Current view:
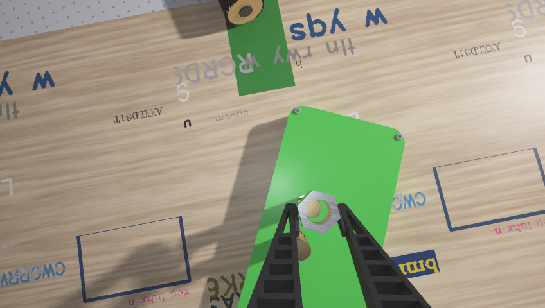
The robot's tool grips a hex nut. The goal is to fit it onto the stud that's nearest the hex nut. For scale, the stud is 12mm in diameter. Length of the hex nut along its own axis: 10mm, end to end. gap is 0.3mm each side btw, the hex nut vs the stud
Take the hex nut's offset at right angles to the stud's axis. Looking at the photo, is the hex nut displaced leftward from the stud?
No
